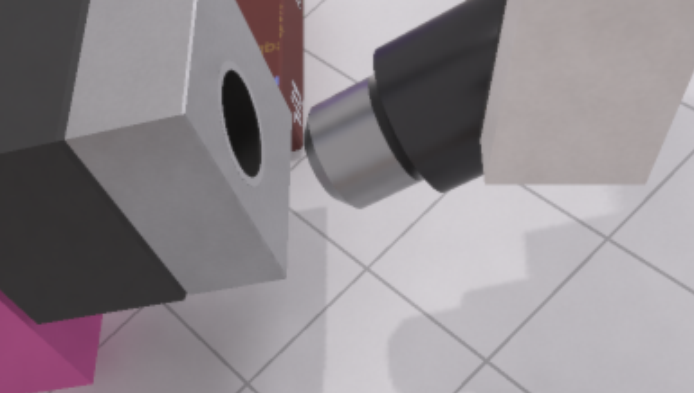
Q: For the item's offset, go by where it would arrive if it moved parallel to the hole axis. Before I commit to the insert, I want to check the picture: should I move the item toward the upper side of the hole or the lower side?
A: Move it toward the upper side in the picture.
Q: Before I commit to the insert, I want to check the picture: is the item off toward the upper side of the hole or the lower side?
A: It's off toward the lower side in the picture.
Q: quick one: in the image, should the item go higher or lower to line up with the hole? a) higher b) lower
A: a
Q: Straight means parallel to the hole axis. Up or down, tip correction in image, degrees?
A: Up 15°
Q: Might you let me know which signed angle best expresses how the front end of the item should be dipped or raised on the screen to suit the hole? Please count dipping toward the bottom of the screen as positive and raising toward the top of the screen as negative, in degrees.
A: -15°
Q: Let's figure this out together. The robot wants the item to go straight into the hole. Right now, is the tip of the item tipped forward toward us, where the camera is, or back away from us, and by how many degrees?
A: Back away from us, 7 degrees.
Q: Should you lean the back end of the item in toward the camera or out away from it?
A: away
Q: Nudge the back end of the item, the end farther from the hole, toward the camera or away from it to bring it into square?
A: Away from it
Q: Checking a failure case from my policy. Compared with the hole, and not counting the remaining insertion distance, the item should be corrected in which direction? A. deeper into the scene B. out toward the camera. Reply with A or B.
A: A
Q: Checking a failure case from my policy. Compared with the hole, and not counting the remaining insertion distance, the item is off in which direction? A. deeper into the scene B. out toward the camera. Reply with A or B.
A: B
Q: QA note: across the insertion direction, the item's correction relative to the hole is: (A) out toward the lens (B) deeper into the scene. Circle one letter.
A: B
